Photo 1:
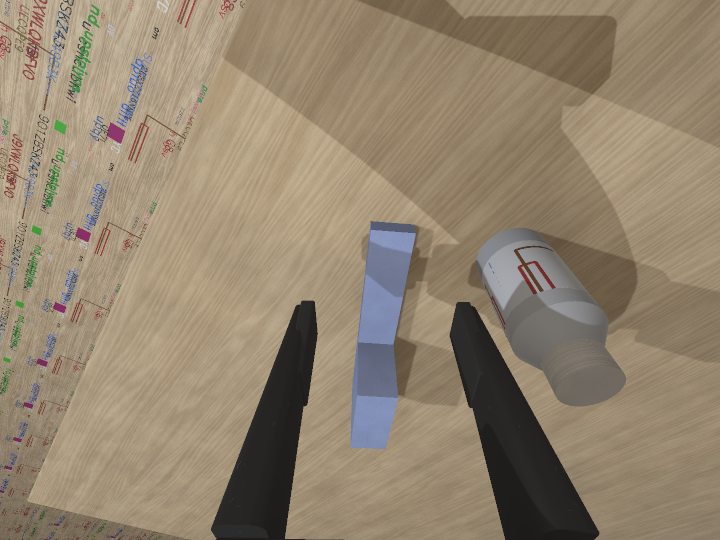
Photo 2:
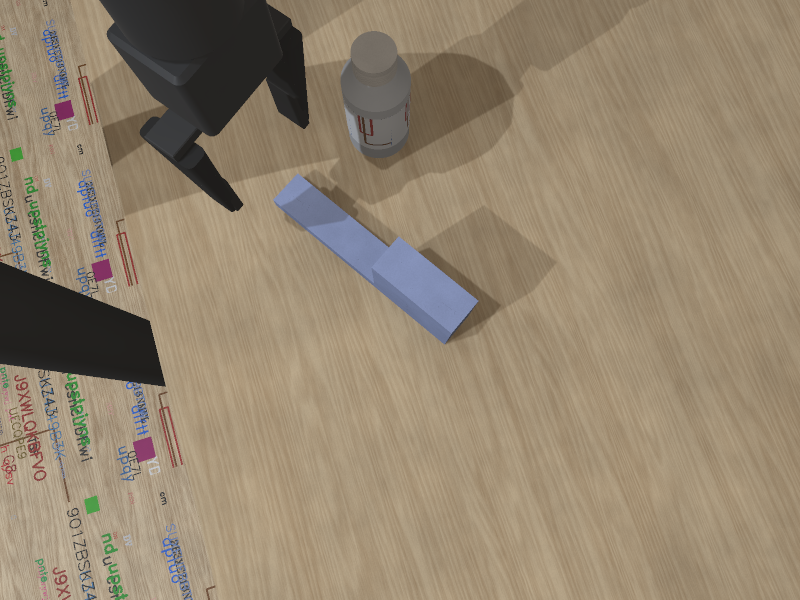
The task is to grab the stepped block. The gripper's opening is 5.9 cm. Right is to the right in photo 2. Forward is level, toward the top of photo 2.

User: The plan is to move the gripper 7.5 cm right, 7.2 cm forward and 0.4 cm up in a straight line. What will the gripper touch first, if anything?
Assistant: The bottle
